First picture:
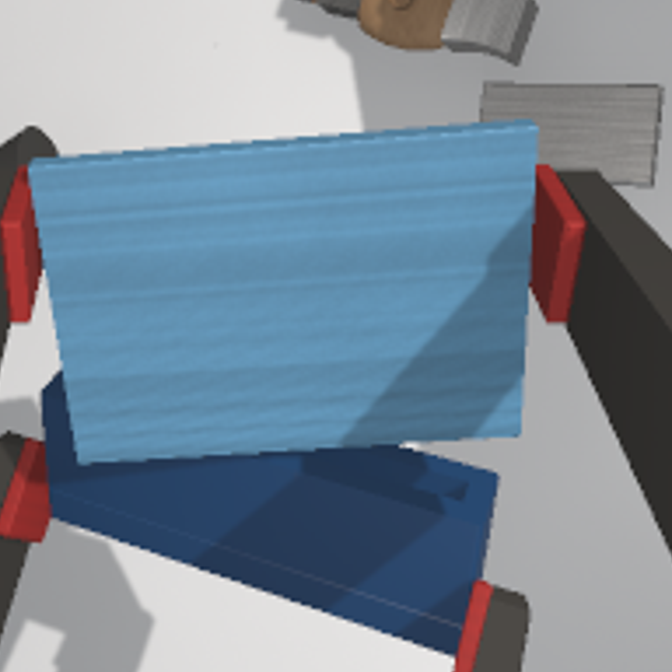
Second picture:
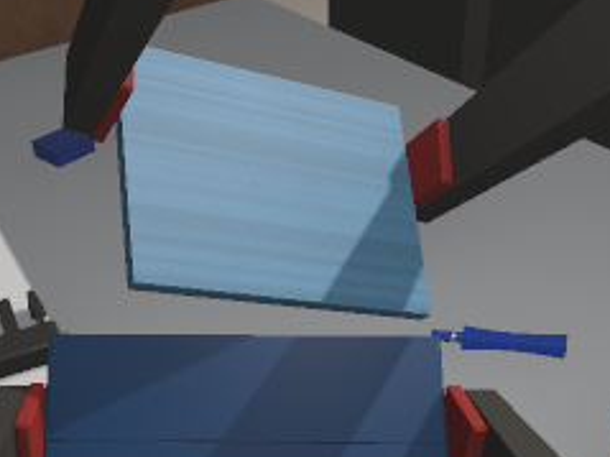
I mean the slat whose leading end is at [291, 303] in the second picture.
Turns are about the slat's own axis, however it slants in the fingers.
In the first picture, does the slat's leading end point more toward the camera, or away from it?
Away
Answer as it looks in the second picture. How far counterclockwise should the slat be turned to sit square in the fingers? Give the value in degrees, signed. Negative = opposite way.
0
